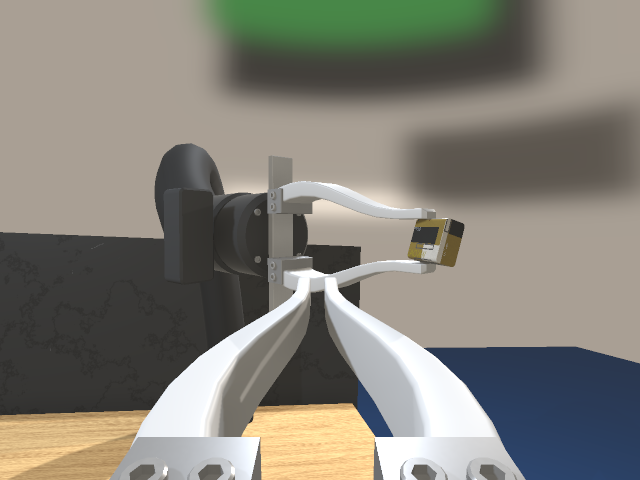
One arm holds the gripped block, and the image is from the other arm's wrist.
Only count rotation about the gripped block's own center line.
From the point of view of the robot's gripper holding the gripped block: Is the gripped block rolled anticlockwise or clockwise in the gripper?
anticlockwise
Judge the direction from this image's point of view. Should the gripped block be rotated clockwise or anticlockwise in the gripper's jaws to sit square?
anticlockwise
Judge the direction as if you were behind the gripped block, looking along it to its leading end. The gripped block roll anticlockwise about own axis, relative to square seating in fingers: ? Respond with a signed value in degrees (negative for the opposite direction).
+17.0
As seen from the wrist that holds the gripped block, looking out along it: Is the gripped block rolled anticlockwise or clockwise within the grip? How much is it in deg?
17.0 degrees anticlockwise
